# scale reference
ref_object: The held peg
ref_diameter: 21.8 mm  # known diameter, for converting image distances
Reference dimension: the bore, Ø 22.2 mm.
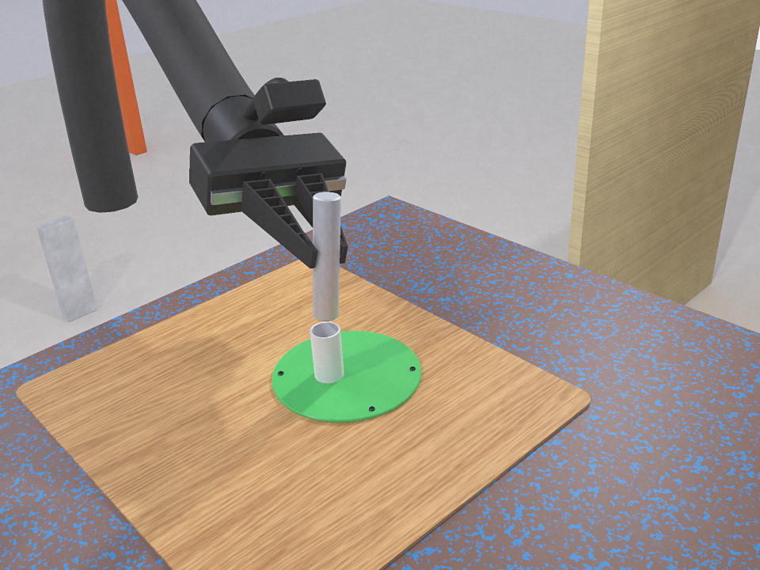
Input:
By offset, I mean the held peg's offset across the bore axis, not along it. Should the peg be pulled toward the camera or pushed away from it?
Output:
pulled
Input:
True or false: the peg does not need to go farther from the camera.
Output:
True
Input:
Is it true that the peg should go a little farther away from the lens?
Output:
No
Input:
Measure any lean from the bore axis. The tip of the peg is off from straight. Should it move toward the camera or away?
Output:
away
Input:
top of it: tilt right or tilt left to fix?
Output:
left
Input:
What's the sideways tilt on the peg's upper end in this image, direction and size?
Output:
Right, 5°
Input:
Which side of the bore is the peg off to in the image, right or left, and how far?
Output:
Right, 1.6 mm
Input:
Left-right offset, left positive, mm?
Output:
-1.6 mm
